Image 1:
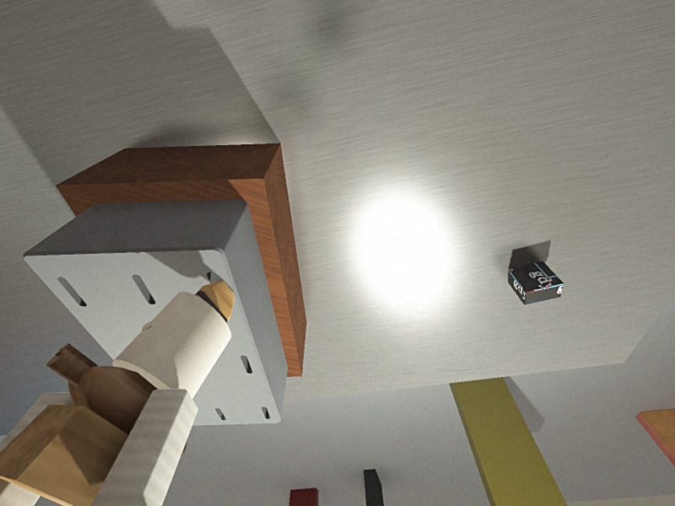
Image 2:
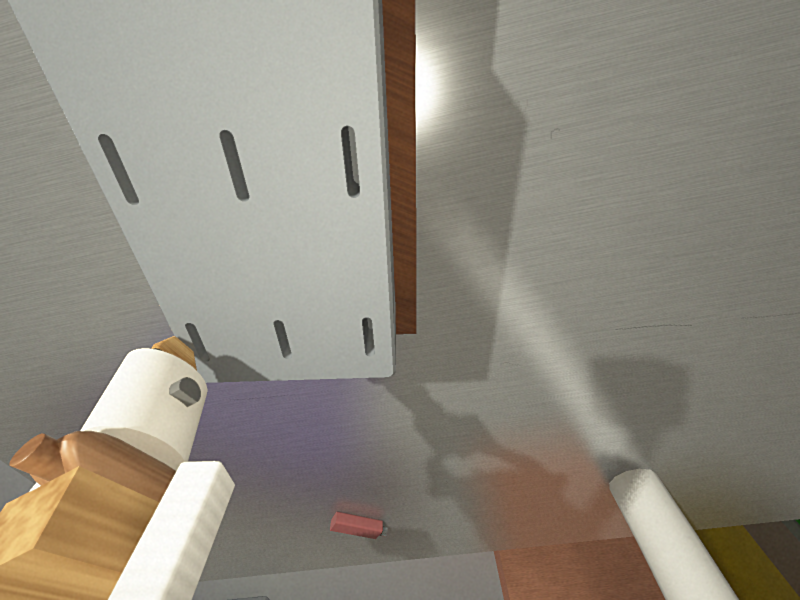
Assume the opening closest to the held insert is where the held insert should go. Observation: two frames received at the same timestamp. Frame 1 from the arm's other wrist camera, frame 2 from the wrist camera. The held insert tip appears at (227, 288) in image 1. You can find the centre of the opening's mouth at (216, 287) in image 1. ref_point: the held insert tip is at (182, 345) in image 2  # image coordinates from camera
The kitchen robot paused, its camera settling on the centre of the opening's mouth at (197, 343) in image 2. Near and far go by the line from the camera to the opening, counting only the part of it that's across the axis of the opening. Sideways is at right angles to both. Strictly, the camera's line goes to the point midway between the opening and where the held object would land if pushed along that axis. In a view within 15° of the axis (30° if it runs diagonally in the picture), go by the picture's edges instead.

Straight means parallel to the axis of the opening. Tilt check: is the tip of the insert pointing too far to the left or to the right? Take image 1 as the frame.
right
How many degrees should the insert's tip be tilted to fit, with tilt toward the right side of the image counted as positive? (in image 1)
-12°
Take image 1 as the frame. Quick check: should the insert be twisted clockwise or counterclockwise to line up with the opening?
clockwise
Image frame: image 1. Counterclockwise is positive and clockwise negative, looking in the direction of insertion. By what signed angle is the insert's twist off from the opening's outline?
+22°
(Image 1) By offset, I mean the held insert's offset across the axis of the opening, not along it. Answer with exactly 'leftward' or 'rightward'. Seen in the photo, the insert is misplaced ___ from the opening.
rightward
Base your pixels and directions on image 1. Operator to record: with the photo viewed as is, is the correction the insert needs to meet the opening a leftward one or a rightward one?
Leftward
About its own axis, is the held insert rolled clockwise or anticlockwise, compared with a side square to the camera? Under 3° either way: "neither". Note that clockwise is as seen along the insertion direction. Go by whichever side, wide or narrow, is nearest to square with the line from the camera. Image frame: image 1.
clockwise
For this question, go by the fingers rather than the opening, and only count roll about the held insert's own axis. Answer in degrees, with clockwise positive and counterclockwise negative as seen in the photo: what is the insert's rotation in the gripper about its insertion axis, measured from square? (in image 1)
-22°
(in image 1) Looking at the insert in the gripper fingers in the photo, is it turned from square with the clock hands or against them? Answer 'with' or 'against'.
against
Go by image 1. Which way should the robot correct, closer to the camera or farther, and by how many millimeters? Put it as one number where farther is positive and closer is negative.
+2.9 mm
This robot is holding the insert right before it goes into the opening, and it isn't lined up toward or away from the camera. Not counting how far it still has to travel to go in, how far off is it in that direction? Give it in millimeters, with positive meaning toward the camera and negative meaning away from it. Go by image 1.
+2.9 mm
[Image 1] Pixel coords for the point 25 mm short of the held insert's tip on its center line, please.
(191, 335)
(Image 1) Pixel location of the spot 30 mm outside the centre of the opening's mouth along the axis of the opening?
(188, 348)
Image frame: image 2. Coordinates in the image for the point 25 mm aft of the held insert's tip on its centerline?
(160, 398)
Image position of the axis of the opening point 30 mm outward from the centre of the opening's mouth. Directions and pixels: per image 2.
(146, 410)
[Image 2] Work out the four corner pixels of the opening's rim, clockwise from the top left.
(183, 323), (194, 323), (210, 361), (201, 361)
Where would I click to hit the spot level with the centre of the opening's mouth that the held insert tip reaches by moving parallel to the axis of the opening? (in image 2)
(183, 343)
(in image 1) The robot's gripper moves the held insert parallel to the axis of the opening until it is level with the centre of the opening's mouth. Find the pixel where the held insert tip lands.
(228, 287)
